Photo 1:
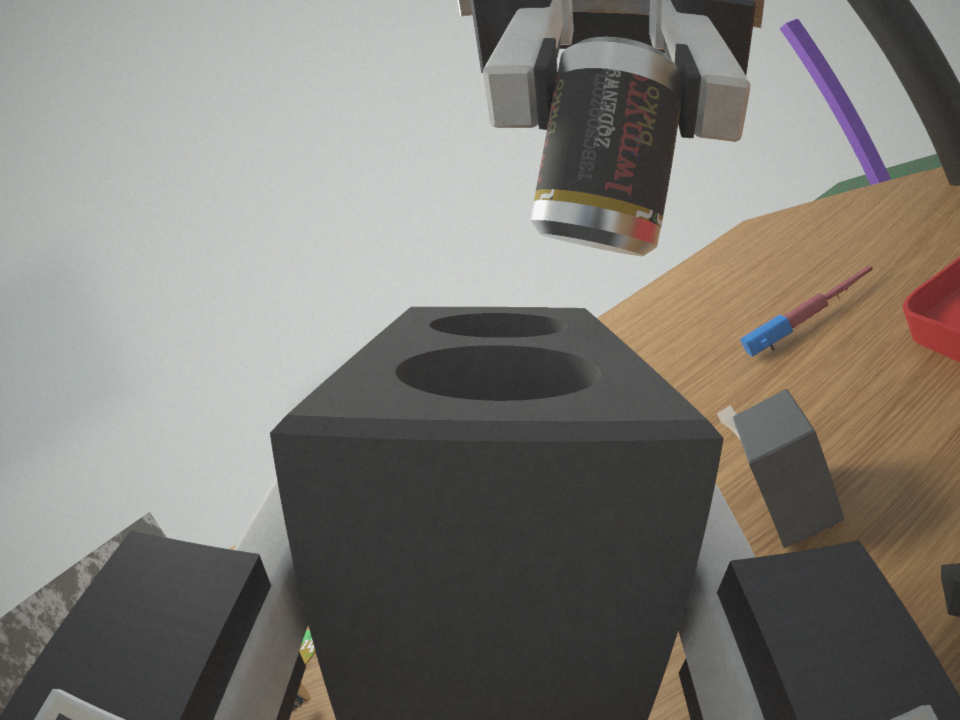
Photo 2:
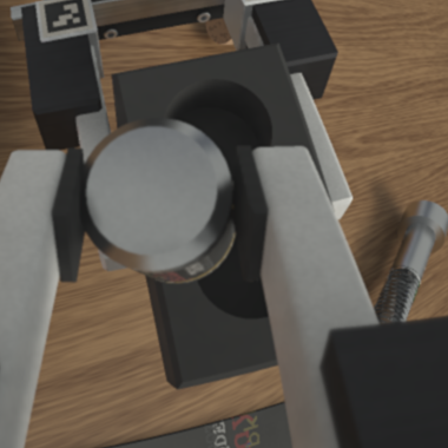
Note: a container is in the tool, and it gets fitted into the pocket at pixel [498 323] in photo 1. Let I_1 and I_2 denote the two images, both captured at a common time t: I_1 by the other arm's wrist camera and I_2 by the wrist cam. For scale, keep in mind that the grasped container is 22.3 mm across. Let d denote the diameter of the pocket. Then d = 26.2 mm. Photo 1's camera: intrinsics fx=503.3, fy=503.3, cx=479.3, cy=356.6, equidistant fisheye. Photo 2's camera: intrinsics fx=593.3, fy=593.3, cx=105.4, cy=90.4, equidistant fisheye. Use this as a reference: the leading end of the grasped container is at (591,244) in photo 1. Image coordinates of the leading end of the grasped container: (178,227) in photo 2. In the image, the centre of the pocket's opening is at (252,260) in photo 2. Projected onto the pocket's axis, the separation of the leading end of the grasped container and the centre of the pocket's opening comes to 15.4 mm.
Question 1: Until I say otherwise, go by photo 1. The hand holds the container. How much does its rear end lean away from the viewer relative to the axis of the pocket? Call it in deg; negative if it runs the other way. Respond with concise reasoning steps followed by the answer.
If it were straight, the container would be seen about 89° from end-on
It's seen about 93° from end-on
Its rear end leans 93 - 89 = 4° away from the viewer, so its leading end points toward the viewer
Answer: 4
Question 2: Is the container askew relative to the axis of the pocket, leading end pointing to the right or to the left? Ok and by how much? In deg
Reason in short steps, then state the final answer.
Leading end at (591,244)
30 mm back along its center line: (619,83)
If it were straight, that would be at (591,76)
The difference has a component of 29.8 px to the right
At about 5.65 px/mm, that's 29.8 / 5.65 = 5.3 mm
Its rear end leans asin(5.3 / 30) = 10° that way, so its leading end points to the left
Answer: left, 10 deg
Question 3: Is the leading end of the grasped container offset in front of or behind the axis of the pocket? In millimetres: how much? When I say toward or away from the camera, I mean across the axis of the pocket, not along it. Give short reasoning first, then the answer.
Photo 1: leading end at (591,244), pocket at (498,323)
Photo 2: leading end at (178,227), pocket at (252,260)
Let g be the gap along the axis, d the offset away from photo 1's camera, and s the offset to the right in photo 1
s ≈ 16.6 mm
In photo 1 it looks 13.8 mm out along the axis: 0.98 g + 0.17 d - 0.02 s = 13.8
In photo 2 it looks -14.7 mm across the axis (down is positive): 0.81 d - 0.58 s = -14.7
Solving: g = 15.5 mm, d = -6.3 mm
Answer: in front, 6.3 mm
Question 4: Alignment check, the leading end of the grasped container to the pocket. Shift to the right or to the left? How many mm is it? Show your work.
Leading end at (591,244), pocket at (498,323)
Gap along the axis ≈ 15.4 mm
Pushed straight in, it lands at (588,332)
Its miss has a component of 90.6 px to the right
Scale that way ≈ 5.47 px/mm
Offset = 90.6 / 5.47 = 16.6 mm
Answer: left, 16.6 mm
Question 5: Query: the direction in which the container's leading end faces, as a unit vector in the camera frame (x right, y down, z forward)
[-0.18, 0.96, 0.21]
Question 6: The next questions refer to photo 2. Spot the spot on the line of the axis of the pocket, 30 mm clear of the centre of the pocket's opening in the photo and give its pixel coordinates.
(283,229)
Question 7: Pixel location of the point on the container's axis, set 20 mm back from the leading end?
(165,208)
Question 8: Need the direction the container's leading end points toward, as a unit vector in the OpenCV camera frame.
[0.23, 0.37, 0.90]
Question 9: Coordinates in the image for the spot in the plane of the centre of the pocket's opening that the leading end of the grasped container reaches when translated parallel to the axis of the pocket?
(174,242)
